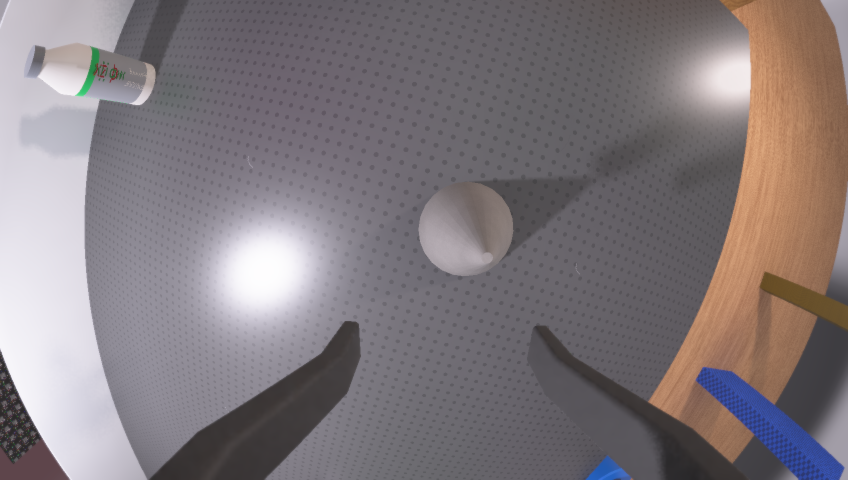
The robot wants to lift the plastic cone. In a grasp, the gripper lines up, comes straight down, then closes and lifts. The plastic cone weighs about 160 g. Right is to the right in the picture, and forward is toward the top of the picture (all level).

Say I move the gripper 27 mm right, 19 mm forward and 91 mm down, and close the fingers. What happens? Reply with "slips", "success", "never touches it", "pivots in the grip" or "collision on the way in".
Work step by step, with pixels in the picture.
Open fingertips: (427, 245) and (528, 249)
Their height above the table: 60 mm
Way in: clear.
The fingers overlap it by 33 mm from their tips.
Width at the pads: 32 mm
Once gripped, the pads press on it about 20° from head-on.
Weight: about 160 g
Center of mass: (470, 235), 2 mm horizontally from the middle of where it's gripped
The pads can hold that.
Answer: success

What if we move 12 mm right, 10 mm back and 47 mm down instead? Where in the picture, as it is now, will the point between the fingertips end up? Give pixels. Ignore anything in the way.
(463, 317)

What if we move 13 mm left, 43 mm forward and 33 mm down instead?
(415, 223)

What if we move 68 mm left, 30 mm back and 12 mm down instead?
(305, 378)

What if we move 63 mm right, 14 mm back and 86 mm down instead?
(528, 295)

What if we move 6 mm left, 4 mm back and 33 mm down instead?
(430, 319)

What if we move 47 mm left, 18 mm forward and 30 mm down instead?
(344, 276)

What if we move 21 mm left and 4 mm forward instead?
(393, 337)

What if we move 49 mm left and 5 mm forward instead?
(325, 331)
